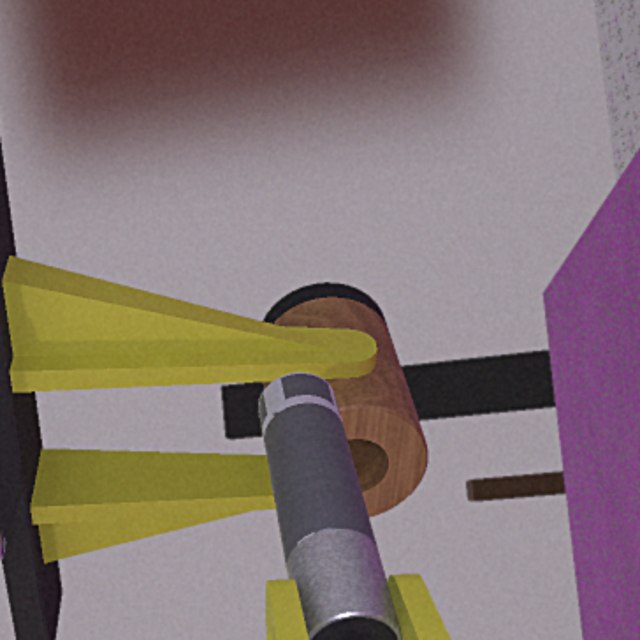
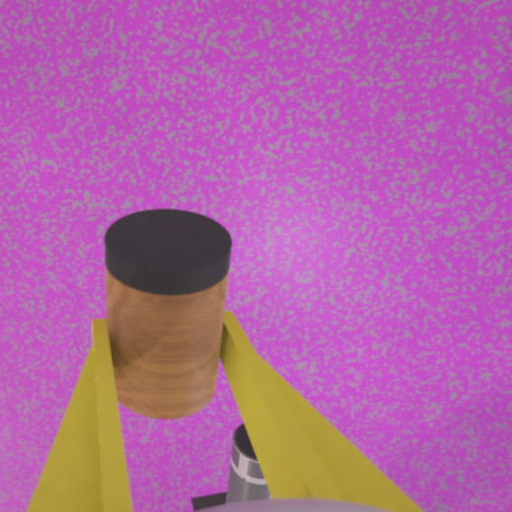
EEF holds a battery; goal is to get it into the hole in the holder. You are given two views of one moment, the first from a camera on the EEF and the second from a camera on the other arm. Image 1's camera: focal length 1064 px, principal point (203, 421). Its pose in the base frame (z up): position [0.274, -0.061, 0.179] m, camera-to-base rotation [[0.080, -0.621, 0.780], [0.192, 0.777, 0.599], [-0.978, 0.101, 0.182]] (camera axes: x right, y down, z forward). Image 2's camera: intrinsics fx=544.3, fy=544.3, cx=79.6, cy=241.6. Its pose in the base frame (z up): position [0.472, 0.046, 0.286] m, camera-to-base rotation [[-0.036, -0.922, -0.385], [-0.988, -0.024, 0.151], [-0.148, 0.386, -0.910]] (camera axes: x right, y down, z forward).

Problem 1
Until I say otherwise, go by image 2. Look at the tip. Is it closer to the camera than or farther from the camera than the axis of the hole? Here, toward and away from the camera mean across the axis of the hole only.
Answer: Closer
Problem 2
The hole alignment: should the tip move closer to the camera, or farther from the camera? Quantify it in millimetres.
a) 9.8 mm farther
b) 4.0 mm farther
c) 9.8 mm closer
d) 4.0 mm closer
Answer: b
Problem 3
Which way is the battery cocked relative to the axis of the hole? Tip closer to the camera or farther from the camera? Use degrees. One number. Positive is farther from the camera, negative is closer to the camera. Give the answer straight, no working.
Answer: -1
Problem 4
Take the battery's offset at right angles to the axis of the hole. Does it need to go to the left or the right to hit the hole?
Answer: left
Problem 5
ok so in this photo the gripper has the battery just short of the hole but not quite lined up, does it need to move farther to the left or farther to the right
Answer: farther to the left
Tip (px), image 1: (296, 403)
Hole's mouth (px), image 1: (353, 467)
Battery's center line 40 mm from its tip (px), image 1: (346, 621)
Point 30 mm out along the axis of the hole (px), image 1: (388, 615)
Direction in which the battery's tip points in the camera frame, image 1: [-0.06, -0.59, 0.81]
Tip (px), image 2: (259, 439)
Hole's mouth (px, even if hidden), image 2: (160, 379)
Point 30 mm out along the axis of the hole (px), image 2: (156, 469)
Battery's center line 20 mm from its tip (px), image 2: (250, 498)
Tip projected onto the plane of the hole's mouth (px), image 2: (264, 410)
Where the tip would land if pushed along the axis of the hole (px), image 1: (289, 366)
